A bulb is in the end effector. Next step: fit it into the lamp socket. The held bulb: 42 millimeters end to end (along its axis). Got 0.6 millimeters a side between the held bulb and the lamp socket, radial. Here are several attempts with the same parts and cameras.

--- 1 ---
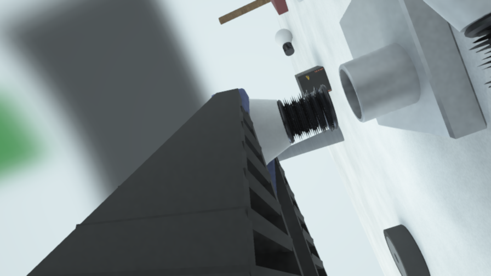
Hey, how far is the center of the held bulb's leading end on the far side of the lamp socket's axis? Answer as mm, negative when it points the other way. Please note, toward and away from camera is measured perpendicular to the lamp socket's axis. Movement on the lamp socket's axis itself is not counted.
-1.3
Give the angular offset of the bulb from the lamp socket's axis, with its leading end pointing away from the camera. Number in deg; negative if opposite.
-1
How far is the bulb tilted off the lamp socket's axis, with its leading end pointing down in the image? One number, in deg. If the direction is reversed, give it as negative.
3

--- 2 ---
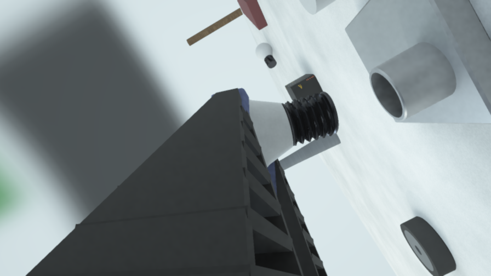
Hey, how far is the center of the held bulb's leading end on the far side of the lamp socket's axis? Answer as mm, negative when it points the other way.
0.5
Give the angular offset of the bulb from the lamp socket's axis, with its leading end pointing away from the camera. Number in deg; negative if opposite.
8
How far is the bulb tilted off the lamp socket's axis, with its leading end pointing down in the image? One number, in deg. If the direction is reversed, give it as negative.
13
